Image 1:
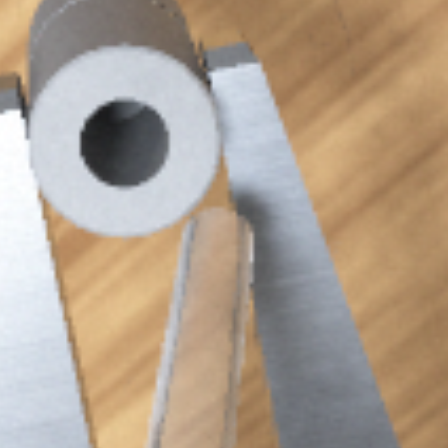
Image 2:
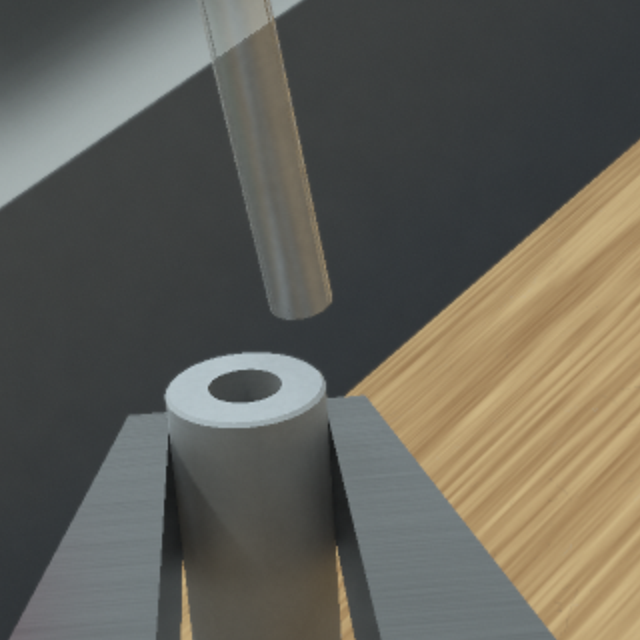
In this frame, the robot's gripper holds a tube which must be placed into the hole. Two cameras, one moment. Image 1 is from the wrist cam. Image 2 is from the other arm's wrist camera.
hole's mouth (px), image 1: (124, 143)
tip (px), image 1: (217, 242)
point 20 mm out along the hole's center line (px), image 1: (132, 195)
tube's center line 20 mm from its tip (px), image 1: (204, 340)
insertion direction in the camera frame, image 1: [-0.03, -0.31, 0.95]
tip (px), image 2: (301, 302)
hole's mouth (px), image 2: (245, 385)
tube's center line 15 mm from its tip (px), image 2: (268, 158)
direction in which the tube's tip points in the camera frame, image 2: [0.22, 0.86, 0.45]
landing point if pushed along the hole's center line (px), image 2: (308, 412)
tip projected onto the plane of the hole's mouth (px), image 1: (209, 210)
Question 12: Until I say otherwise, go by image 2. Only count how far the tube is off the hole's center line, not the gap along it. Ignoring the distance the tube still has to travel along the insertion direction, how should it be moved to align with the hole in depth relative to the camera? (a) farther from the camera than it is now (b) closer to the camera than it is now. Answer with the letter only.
a
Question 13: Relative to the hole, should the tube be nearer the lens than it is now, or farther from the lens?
Farther
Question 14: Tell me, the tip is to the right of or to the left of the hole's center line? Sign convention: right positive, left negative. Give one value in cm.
0.6
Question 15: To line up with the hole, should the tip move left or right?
left
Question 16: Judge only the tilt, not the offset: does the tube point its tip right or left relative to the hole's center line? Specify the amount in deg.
right, 8°
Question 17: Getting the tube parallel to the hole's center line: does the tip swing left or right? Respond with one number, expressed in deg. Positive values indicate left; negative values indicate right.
8
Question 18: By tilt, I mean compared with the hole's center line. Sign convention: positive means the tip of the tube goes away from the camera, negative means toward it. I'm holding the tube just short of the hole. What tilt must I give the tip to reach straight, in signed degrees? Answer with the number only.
-7
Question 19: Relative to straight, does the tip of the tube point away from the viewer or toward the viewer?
away
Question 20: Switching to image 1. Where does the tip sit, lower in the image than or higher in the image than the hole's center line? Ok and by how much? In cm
lower, 0.6 cm
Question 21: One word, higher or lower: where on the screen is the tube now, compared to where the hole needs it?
lower
